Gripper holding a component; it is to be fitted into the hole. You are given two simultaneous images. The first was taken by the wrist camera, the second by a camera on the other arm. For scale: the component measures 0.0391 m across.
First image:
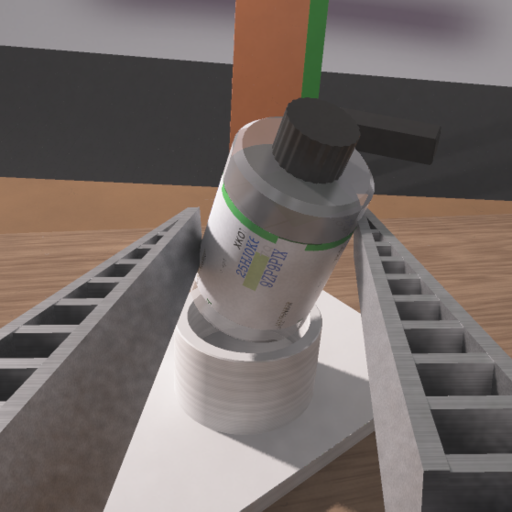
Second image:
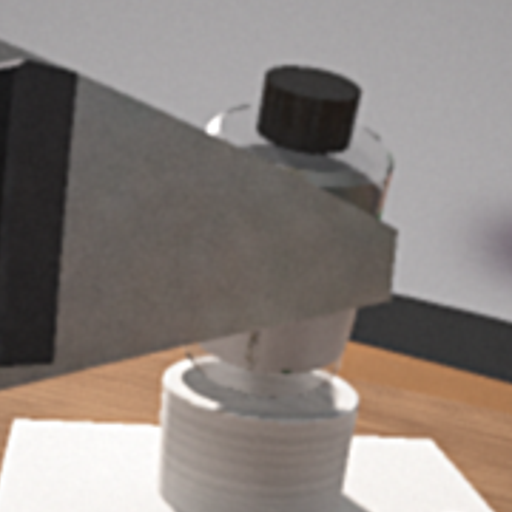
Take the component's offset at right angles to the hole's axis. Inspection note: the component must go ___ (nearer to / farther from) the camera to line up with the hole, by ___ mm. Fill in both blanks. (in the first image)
Farther from, 2.3 mm

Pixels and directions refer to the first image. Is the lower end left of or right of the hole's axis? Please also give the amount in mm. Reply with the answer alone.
Left, 0.3 mm

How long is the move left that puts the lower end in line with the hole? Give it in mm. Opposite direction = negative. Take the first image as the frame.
-0.3

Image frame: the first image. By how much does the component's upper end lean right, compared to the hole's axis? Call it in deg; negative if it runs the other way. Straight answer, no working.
13

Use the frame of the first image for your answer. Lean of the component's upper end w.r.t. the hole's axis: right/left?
Right

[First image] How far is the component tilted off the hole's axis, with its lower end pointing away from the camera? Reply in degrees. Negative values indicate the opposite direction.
17

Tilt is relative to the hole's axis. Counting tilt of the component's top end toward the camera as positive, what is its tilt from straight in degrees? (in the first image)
17°

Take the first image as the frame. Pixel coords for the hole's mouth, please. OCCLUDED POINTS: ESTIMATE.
(249, 314)

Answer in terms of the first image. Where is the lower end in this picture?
(249, 295)

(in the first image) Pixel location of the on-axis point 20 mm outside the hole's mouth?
(253, 262)

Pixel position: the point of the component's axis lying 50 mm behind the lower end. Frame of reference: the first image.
(299, 178)

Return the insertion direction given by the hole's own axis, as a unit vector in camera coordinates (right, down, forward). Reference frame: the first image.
[-0.11, 0.89, 0.45]

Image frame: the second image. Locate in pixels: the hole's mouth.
(262, 384)

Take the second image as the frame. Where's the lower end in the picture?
(260, 350)

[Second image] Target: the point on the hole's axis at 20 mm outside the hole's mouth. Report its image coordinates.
(272, 306)

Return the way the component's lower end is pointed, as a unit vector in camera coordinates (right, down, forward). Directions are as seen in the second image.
[-0.13, 0.71, 0.70]

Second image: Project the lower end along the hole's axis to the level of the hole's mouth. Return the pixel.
(256, 386)

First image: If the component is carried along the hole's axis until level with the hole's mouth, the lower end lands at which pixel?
(248, 318)

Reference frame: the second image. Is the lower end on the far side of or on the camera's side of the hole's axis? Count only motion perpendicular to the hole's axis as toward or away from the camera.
Camera's side

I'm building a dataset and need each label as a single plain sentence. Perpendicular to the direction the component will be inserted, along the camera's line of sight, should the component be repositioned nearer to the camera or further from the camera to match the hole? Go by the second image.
It should be repositioned further from the camera.
